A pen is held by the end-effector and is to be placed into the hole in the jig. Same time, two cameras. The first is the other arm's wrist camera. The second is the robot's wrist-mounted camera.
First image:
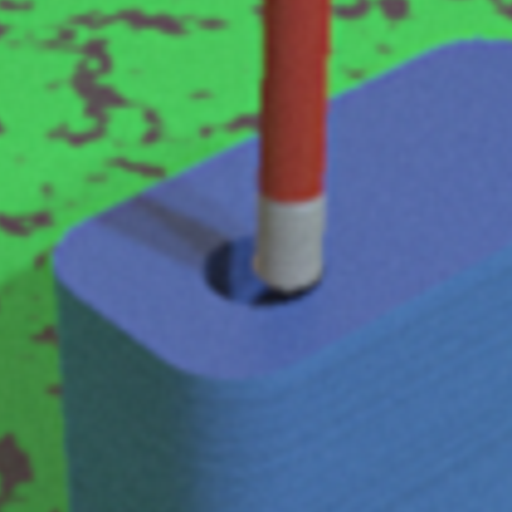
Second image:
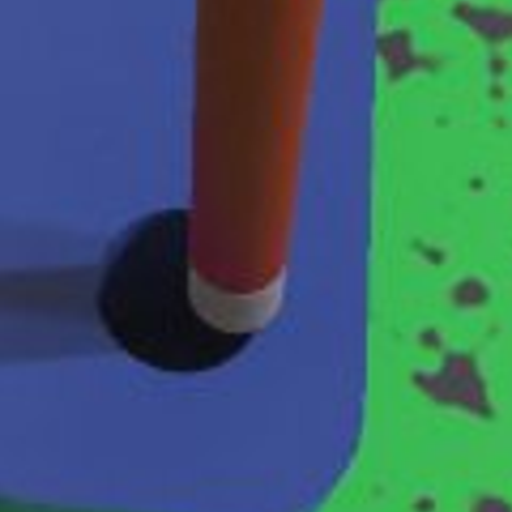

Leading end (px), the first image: (287, 276)
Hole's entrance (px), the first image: (262, 270)
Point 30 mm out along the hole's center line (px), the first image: (261, 55)
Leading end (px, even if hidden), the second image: (235, 292)
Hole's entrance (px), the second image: (180, 290)
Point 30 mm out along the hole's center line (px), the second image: (197, 204)
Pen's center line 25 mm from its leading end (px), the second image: (242, 196)
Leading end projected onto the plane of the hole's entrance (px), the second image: (233, 296)
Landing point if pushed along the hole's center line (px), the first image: (287, 287)
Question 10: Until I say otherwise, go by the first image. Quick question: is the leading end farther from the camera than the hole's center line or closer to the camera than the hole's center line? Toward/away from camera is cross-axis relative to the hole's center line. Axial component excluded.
Closer
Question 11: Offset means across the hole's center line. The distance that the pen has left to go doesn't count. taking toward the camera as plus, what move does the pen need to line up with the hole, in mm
-3.6 mm
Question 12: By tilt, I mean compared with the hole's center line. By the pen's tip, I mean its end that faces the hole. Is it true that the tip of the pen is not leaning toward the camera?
No
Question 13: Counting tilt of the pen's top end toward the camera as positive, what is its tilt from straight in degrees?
-5°
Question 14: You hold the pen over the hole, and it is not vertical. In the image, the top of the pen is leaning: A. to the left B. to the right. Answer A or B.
B
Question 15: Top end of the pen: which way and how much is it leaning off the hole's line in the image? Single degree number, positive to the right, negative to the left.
2°
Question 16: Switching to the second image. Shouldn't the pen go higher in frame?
Yes
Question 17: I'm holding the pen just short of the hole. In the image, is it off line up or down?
down
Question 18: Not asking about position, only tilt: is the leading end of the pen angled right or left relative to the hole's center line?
Right
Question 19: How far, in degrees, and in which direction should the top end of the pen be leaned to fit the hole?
2° to the right
